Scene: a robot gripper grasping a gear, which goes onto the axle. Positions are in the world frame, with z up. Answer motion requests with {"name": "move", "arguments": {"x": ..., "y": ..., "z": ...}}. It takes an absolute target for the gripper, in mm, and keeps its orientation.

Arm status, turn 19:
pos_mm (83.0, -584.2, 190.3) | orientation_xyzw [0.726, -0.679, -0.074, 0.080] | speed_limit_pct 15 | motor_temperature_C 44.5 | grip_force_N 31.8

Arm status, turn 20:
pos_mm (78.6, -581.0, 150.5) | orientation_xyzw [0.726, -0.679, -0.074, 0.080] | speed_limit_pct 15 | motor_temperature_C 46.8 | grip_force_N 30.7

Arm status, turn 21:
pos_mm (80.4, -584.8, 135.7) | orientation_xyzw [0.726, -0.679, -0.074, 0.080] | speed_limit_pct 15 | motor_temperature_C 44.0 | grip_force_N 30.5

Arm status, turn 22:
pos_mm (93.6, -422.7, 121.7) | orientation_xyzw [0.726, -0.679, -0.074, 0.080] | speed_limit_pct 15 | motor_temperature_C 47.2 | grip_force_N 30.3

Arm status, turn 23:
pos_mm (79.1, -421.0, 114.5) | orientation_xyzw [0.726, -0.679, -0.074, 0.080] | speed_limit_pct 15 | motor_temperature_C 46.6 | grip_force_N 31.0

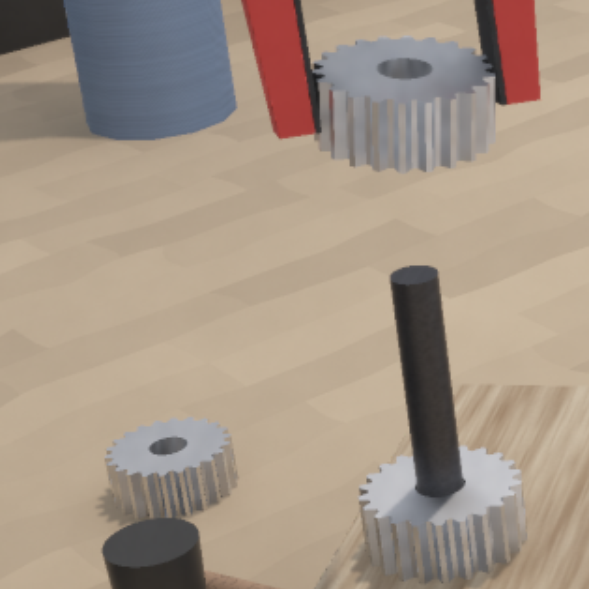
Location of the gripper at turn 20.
(78.6, -581.0, 150.5)
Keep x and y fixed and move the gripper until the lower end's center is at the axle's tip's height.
{"name": "move", "arguments": {"x": 79.1, "y": -421.0, "z": 82.8}}
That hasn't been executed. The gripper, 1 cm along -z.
{"name": "move", "arguments": {"x": 79.1, "y": -421.0, "z": 104.5}}
